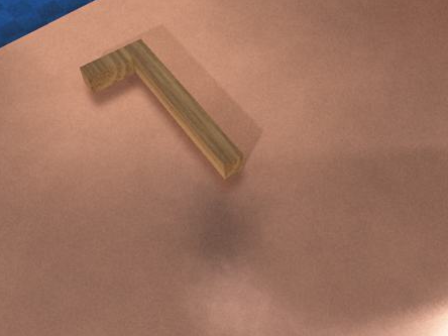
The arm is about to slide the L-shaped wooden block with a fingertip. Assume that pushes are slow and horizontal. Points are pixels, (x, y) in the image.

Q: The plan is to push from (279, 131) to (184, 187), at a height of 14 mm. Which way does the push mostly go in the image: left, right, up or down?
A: left

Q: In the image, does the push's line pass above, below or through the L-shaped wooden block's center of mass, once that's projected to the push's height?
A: Below it

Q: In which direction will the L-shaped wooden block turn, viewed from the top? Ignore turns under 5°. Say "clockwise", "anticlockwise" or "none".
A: clockwise
